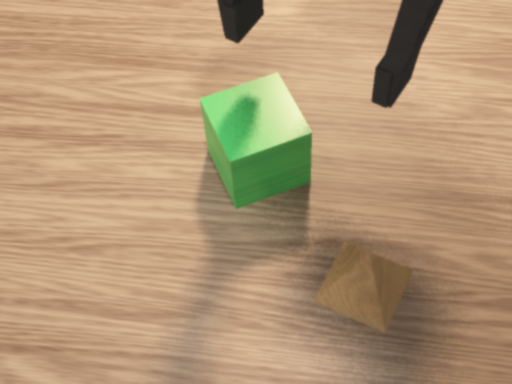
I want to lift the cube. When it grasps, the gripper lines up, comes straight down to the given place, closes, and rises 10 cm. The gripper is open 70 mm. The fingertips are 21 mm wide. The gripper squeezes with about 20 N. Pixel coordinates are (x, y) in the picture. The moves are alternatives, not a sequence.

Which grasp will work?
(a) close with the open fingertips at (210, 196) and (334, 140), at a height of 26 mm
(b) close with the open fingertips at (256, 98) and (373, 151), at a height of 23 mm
(a)

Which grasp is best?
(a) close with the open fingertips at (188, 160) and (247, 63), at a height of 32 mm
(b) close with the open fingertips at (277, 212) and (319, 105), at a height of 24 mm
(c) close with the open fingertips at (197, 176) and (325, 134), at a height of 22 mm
(c)

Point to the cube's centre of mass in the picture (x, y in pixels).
(256, 141)

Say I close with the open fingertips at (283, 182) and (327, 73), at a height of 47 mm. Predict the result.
The fingers miss it, and close on air.

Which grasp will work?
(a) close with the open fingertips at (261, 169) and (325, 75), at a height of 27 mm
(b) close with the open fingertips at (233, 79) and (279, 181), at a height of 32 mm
(b)

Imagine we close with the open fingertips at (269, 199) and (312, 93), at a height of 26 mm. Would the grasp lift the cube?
No
